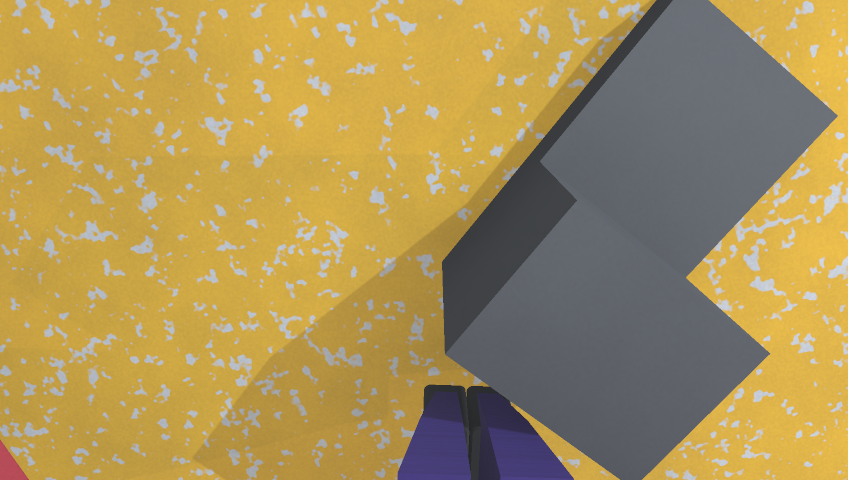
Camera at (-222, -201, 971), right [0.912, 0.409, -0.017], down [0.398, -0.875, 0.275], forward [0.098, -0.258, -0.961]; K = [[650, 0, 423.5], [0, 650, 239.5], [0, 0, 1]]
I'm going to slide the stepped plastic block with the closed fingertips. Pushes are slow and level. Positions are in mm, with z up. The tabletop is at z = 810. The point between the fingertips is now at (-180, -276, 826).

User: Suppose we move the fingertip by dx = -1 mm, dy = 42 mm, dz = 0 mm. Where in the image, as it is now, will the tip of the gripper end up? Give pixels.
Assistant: (537, 264)

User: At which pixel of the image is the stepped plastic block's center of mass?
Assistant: (601, 255)

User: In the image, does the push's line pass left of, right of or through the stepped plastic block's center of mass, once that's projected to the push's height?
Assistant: Left of it

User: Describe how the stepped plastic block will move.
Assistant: It slides, and turns clockwise by about 15° (seen from above).
